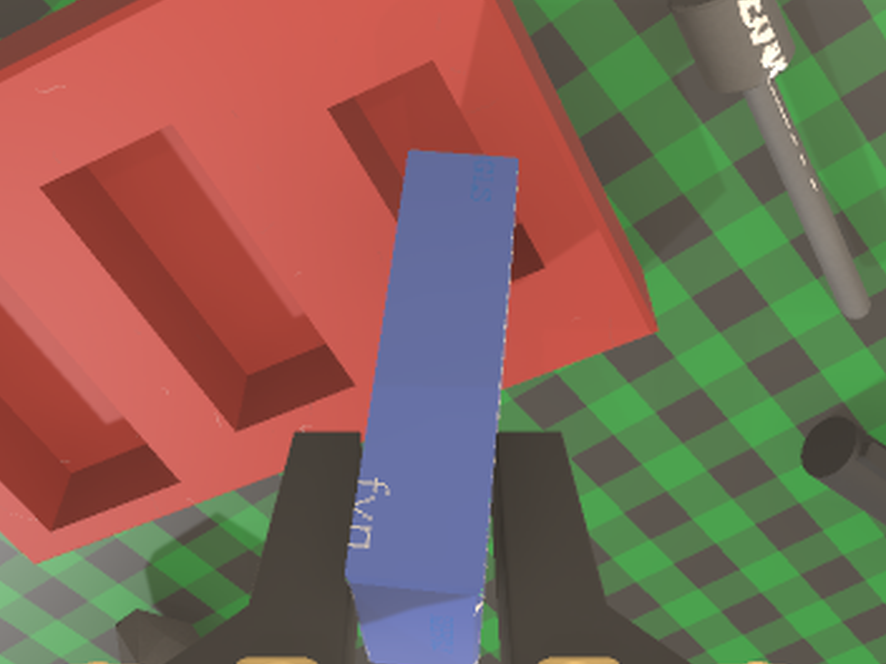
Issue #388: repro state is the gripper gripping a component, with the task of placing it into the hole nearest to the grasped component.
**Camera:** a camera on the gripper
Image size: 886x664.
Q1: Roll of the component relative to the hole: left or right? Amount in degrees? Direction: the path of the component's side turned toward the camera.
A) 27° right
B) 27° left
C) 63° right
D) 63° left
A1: A
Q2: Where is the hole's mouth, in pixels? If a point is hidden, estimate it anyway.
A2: (441, 191)
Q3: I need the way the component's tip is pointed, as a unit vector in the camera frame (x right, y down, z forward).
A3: [0.11, -0.84, 0.54]
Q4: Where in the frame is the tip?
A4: (463, 228)
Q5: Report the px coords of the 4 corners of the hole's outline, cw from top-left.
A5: (327, 108), (432, 59), (545, 267), (448, 306)
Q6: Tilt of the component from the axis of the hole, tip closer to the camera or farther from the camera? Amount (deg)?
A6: 23° closer
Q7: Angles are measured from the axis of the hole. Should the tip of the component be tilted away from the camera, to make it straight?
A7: Yes
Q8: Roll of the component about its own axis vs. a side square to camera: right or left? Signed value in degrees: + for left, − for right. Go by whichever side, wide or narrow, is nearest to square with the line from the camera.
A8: 3
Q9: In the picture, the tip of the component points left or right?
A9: right
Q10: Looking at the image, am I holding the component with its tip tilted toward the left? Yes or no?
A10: No
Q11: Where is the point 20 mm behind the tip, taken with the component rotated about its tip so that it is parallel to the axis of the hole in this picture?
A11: (467, 327)
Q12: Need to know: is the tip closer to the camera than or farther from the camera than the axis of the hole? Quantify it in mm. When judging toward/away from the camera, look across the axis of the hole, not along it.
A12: 1.3 mm farther
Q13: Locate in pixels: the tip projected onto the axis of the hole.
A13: (441, 220)
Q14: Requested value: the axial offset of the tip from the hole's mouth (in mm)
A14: 6.9
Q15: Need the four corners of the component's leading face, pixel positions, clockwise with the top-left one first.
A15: (414, 149), (514, 157), (505, 295), (421, 288)
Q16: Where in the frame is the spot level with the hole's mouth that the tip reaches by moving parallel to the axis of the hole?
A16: (462, 199)
